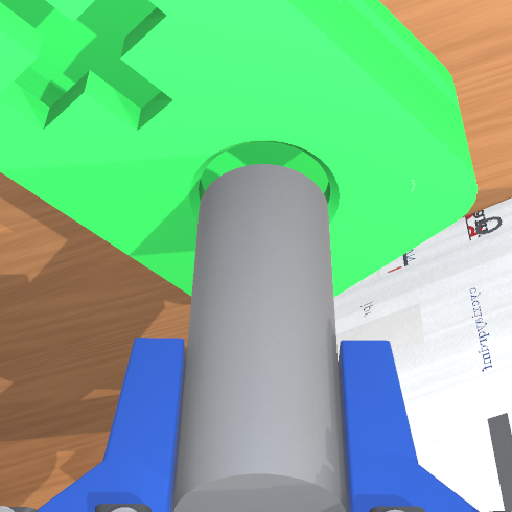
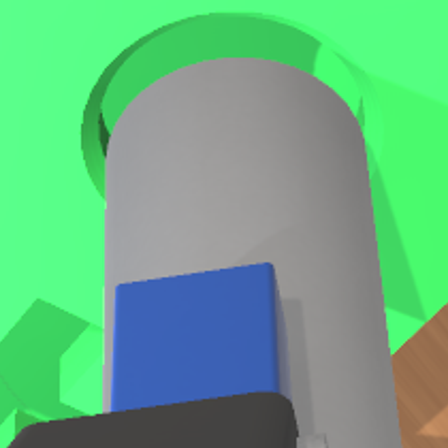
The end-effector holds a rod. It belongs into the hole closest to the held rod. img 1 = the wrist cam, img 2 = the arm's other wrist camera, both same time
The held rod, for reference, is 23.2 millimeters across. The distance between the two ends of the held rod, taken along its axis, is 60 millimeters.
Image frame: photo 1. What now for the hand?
It's lined up and straight, so guide it straight in.
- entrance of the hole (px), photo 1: (264, 199)
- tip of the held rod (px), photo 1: (263, 213)
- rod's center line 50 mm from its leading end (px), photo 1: (260, 457)
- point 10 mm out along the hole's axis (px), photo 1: (263, 237)
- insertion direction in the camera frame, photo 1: [0.01, -0.70, 0.72]
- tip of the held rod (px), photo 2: (236, 166)
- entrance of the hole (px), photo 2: (232, 140)
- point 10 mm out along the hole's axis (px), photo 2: (235, 214)
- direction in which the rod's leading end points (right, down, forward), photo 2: [-0.03, -0.78, 0.63]
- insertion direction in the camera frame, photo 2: [-0.03, -0.78, 0.62]
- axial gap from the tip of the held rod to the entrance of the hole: 3.6 mm
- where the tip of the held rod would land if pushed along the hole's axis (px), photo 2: (235, 140)
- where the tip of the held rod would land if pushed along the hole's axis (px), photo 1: (264, 200)
